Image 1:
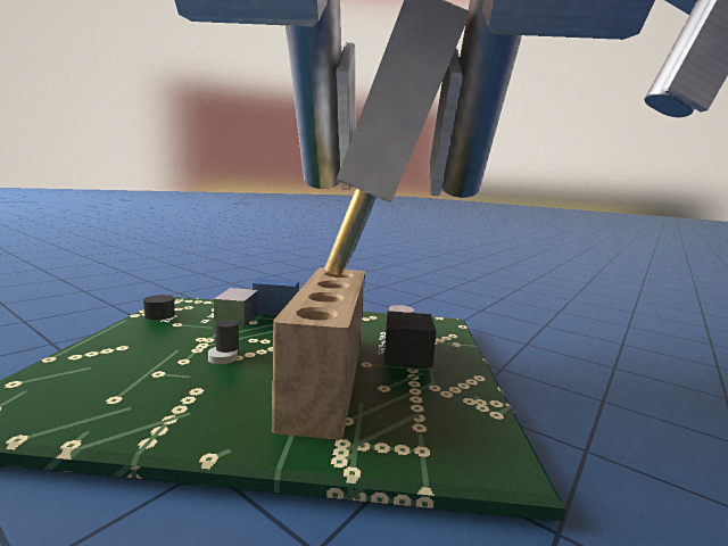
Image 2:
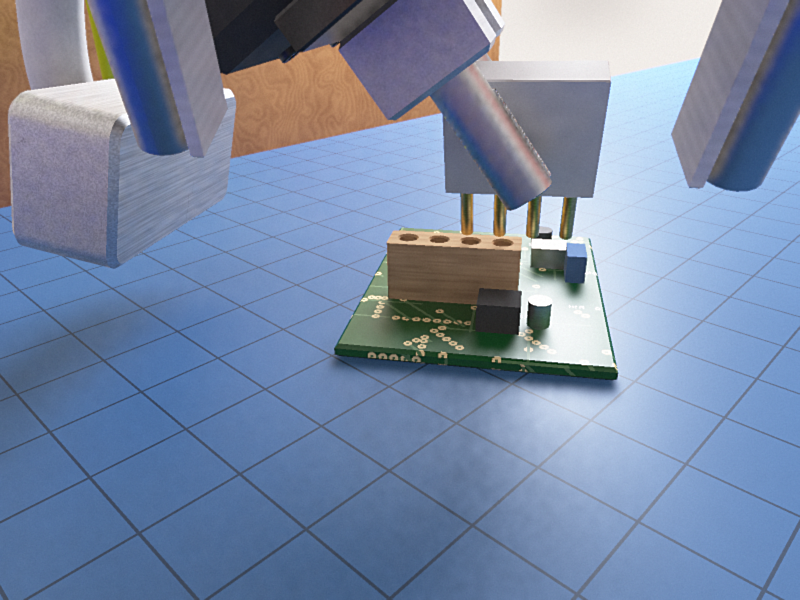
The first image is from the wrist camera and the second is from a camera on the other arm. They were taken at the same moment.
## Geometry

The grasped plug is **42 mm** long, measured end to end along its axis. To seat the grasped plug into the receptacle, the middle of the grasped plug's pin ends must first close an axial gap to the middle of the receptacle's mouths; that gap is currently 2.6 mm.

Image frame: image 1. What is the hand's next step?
Tilt the grasped plug's rear end 18.5 degrees left and 2.8 degrees away from the camera, pivoting on its tip. Move the grasped plug 2 mm left and 15 mm toward the camera. Then push it straight in.
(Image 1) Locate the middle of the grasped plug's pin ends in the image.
[341, 258]
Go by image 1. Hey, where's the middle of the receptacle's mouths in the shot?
[330, 290]
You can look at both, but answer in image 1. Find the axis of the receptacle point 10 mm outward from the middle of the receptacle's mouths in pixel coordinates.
[332, 229]
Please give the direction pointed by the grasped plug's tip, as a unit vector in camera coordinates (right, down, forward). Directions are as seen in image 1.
[-0.38, 0.90, 0.23]
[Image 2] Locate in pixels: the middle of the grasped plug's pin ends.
[515, 233]
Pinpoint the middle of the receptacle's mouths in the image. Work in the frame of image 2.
[454, 239]
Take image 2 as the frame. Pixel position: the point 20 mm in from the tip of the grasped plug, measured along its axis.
[519, 164]
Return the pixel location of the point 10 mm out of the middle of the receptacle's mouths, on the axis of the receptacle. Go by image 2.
[455, 201]
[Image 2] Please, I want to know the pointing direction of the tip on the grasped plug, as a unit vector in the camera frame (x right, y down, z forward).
[0.08, 0.71, 0.70]
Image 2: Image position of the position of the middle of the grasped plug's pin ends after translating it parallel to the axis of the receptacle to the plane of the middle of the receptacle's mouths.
[515, 243]
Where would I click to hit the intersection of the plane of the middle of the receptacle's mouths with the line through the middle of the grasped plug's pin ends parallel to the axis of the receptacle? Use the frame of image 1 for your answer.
[341, 271]
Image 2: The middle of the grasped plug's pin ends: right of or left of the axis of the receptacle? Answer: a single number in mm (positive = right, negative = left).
15
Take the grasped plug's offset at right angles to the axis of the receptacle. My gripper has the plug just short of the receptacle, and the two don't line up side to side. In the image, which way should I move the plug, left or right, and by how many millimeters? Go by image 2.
Left, 15 mm
